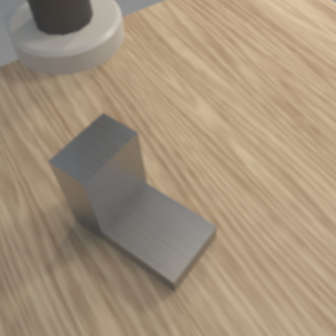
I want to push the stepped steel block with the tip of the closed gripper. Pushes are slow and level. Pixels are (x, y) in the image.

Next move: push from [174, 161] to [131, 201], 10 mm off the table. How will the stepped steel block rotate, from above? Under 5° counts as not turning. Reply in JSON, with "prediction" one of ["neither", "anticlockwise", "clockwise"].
{"prediction": "neither"}
